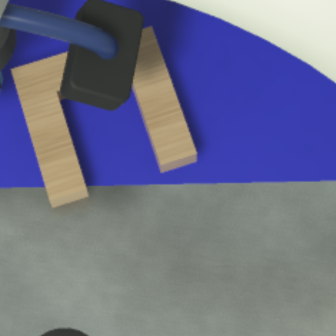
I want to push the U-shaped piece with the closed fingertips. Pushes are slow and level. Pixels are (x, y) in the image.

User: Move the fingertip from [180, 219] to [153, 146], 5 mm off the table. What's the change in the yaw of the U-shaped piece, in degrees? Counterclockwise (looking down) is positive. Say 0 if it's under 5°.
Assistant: 13
